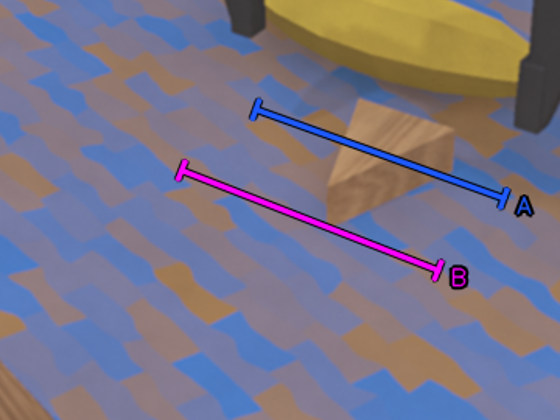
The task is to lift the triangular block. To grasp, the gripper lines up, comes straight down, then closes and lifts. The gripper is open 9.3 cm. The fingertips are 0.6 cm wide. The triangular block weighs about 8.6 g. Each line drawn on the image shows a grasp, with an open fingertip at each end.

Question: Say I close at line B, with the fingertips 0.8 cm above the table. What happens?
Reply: The fingers miss it, and close on air.
